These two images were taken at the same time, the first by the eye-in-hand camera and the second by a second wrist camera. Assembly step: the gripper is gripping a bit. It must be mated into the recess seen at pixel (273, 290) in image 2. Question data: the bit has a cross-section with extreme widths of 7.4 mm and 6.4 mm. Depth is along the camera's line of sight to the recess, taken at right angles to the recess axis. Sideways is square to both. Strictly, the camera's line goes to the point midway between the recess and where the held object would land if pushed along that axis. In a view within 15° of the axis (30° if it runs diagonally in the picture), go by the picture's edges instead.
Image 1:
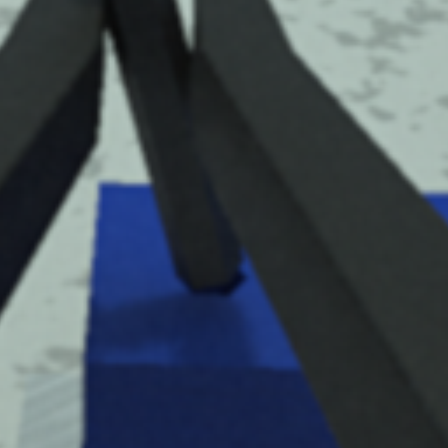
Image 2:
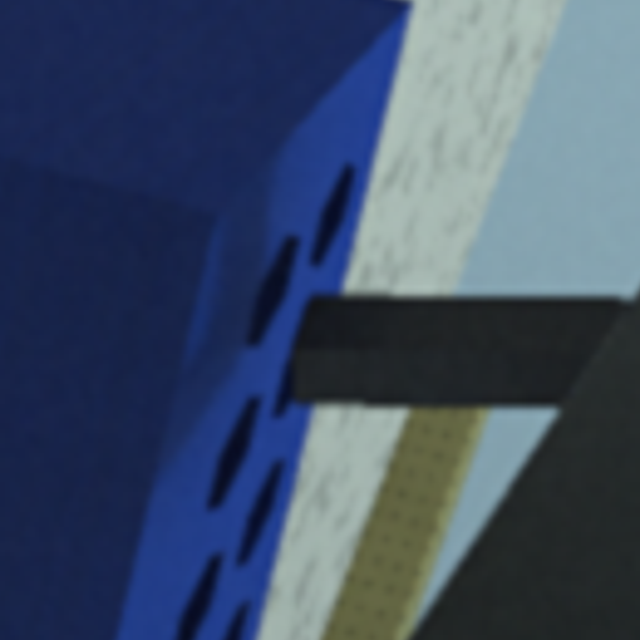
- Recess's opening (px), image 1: [211, 276]
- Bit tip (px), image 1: [210, 271]
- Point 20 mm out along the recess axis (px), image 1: [219, 110]
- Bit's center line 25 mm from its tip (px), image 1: [153, 56]
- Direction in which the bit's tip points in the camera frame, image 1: [0.24, 0.91, 0.34]
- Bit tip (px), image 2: [307, 349]
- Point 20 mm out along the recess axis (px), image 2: [571, 371]
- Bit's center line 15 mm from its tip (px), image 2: [548, 352]
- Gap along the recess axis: 4.4 mm
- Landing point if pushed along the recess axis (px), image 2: [239, 330]
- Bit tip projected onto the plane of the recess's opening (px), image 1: [209, 307]
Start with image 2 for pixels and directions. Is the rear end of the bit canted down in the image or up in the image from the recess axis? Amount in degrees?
Up, 13.0 degrees
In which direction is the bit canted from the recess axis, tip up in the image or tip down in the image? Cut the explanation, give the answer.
Down
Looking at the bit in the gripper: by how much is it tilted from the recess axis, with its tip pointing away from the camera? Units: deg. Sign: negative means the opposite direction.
8.5
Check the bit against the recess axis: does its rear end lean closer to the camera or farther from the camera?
Closer
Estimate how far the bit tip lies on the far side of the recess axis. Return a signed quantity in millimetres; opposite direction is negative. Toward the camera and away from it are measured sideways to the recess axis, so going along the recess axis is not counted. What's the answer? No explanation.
-4.9
